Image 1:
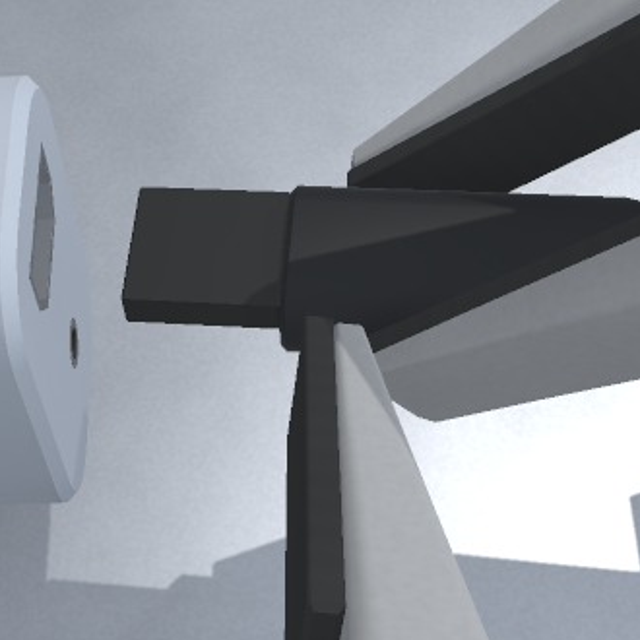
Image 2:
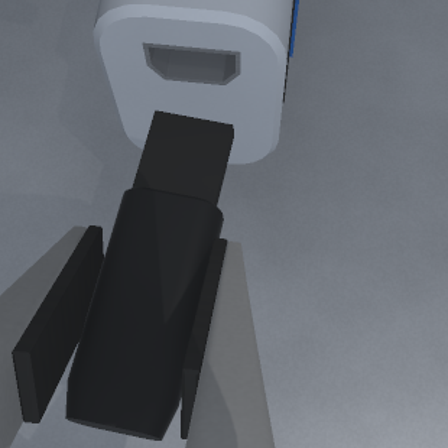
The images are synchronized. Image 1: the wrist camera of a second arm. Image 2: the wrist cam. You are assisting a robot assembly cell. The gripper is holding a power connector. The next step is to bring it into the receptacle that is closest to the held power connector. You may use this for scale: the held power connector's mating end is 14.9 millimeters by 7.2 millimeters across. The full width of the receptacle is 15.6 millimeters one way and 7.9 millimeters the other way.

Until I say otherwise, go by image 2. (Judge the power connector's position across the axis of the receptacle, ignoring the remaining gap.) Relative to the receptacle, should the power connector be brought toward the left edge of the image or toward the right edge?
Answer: It should be brought toward the left edge.
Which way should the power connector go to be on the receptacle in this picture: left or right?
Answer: left
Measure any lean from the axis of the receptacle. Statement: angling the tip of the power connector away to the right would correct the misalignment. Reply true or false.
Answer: false
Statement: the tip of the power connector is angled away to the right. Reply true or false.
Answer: true
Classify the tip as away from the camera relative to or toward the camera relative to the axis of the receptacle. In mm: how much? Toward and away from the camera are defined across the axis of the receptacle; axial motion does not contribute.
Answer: Away, 6 mm
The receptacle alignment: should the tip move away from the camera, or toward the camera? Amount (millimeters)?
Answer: Toward, 6 mm
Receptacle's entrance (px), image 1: [43, 236]
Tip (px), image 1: [134, 261]
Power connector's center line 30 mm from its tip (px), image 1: [411, 273]
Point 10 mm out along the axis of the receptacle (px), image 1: [137, 232]
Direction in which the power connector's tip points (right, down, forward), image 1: [-0.99, -0.06, 0.14]
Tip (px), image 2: [195, 127]
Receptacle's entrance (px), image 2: [193, 65]
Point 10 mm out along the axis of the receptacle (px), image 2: [185, 112]
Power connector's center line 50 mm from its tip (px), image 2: [126, 383]
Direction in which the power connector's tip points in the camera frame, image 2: [0.20, -0.93, 0.31]
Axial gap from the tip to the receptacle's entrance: 9 mm
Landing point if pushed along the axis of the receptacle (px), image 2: [201, 88]
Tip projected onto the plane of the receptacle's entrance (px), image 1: [54, 263]
